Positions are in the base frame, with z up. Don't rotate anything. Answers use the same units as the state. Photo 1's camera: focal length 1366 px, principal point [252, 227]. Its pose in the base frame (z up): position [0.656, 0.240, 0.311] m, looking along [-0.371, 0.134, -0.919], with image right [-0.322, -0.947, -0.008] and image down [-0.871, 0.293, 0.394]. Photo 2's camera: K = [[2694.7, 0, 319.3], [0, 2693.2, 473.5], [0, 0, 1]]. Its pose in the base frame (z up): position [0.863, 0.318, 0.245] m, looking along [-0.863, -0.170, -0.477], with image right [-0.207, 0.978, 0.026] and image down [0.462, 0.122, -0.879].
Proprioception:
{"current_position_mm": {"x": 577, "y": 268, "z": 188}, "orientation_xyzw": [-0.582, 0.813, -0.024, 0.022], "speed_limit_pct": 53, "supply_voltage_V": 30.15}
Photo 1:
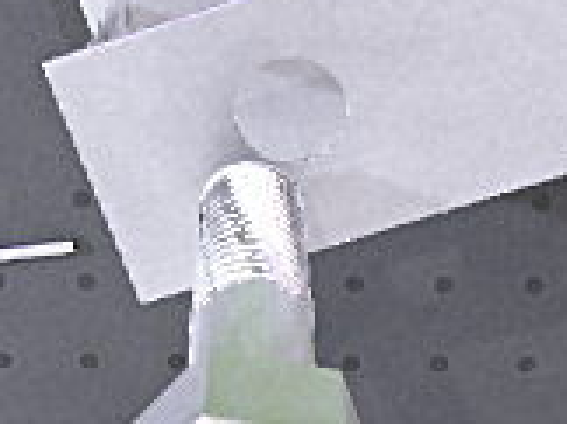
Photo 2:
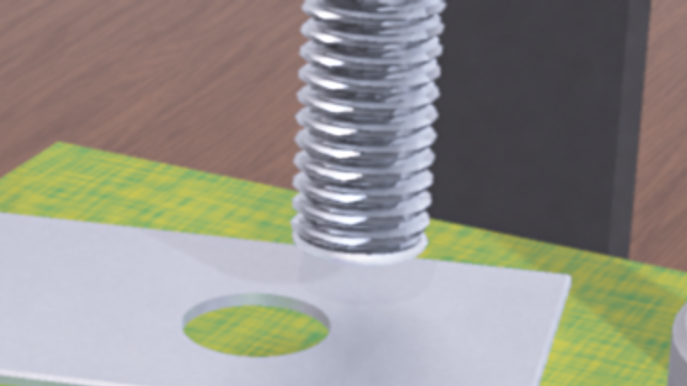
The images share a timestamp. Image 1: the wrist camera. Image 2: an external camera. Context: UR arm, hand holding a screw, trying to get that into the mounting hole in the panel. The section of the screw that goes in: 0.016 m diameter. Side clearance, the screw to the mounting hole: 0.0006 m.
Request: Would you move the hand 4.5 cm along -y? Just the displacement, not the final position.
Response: {"x": 0, "y": -45, "z": 0}
